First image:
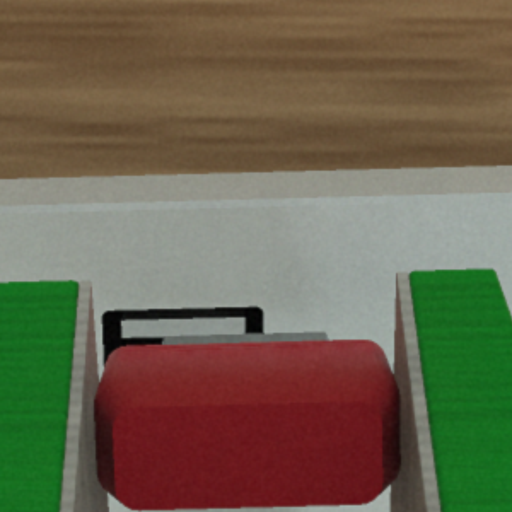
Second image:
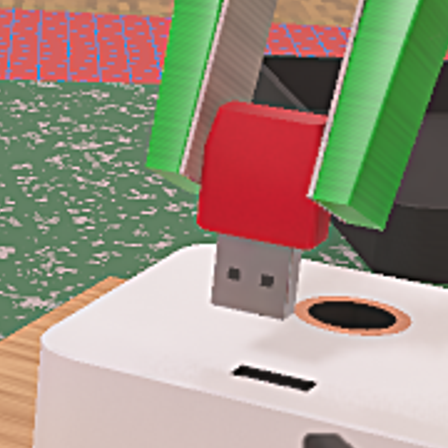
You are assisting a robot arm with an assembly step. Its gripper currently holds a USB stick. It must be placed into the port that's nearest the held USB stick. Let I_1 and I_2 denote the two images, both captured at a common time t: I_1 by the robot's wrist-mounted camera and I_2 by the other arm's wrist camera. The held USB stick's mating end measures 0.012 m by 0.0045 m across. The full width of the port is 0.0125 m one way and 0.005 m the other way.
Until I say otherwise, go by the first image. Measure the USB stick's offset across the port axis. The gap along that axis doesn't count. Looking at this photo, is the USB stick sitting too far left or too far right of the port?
It's sitting too far right.
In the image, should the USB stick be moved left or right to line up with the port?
Left
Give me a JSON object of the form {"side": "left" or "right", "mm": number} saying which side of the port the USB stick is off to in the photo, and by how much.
{"side": "right", "mm": 4.8}
